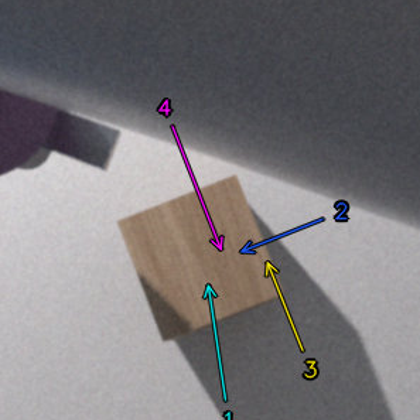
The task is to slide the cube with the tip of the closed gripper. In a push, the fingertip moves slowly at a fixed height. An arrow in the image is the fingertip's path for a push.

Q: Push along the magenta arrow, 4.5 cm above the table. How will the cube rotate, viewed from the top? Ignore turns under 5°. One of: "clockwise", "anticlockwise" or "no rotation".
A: clockwise
